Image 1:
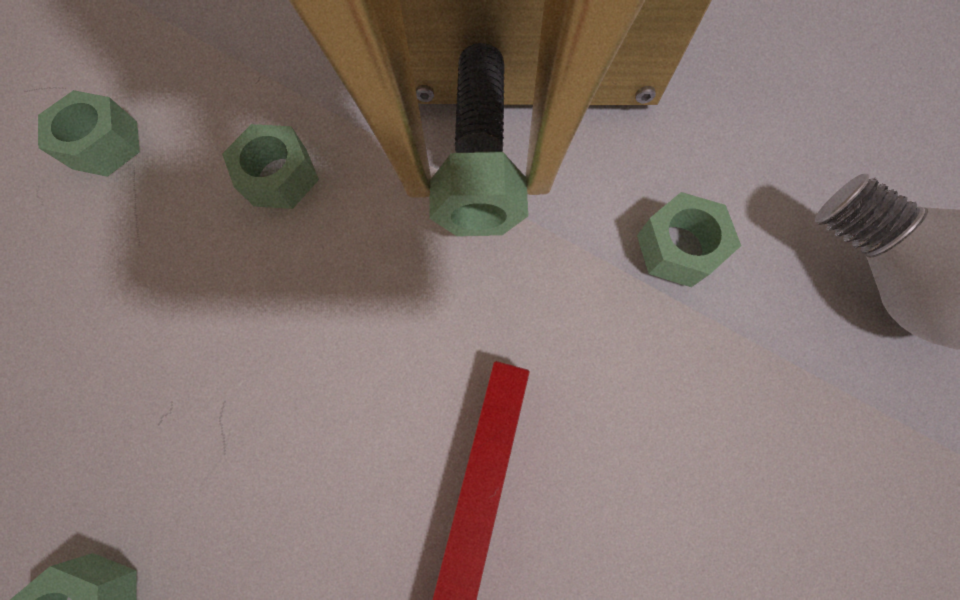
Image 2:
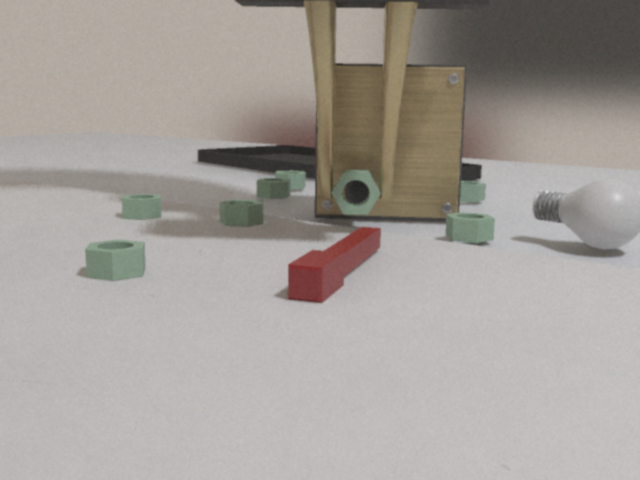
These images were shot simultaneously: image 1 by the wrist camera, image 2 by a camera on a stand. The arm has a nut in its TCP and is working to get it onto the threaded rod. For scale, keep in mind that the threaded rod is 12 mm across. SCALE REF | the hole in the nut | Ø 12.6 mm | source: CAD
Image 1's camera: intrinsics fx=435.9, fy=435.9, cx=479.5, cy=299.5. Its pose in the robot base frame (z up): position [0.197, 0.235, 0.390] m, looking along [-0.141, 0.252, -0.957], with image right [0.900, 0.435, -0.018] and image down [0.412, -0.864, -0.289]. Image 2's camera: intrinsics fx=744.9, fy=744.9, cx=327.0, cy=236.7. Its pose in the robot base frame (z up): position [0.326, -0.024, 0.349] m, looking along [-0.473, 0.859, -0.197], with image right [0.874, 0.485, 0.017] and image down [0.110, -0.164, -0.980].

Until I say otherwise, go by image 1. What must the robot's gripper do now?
Tilt the nut's tail end 2° left, pivoting on its leading end. Move the nut 1.8 mm to the far side. Then push it straight on.
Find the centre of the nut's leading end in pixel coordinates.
[478, 177]
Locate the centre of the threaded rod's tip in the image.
[479, 150]
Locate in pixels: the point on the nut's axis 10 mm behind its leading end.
[478, 216]
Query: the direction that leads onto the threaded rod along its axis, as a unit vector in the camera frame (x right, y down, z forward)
[0.02, -0.96, 0.29]
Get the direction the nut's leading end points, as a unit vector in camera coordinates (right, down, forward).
[-0.01, -0.96, 0.29]
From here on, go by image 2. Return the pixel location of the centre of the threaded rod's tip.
[356, 191]
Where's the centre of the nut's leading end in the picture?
[356, 190]
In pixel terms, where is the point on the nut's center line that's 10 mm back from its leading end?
[355, 193]
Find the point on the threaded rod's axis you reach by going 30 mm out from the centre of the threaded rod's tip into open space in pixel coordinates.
[353, 201]
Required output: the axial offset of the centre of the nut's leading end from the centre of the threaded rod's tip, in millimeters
8.4 mm
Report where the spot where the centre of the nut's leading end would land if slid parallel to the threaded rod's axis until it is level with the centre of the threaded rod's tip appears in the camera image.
[356, 188]
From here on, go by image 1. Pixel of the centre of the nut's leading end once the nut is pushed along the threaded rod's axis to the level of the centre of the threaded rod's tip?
[479, 146]
